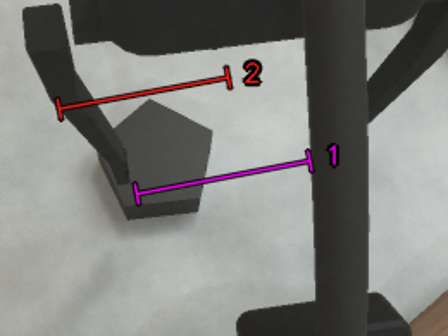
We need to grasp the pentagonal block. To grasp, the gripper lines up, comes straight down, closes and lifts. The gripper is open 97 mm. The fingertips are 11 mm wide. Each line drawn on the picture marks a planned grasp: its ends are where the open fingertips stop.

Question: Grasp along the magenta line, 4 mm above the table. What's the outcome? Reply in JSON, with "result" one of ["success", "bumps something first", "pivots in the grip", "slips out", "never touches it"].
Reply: {"result": "bumps something first"}
